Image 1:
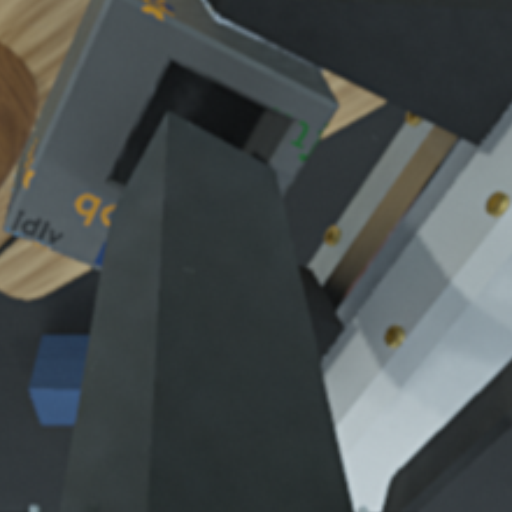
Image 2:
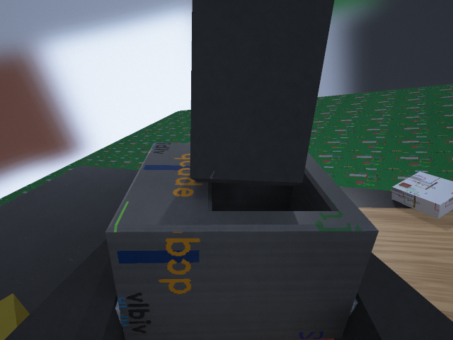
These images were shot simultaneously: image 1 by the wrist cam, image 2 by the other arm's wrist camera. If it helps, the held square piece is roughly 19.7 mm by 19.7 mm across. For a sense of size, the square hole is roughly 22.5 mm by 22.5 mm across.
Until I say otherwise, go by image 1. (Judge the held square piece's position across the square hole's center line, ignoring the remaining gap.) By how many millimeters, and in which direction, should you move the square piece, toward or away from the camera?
5 mm toward the camera
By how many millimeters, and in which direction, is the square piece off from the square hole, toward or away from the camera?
5 mm away from the camera
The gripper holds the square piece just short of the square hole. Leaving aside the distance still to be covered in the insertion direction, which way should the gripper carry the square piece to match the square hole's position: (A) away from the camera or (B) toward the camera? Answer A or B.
B
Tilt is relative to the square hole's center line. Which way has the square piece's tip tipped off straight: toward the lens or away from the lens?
Away from the lens, by 3°.
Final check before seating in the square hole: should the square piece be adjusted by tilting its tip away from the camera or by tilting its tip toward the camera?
It should be adjusted by tilting its tip 3° toward the camera.
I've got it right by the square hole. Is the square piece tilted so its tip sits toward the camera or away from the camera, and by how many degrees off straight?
Tip away from the camera, 3°
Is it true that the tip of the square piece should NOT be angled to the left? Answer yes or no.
no
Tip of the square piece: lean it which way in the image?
Left
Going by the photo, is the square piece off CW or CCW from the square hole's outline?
It's off 2° CW.
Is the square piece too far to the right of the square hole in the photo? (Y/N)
N
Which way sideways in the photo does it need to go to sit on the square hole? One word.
right
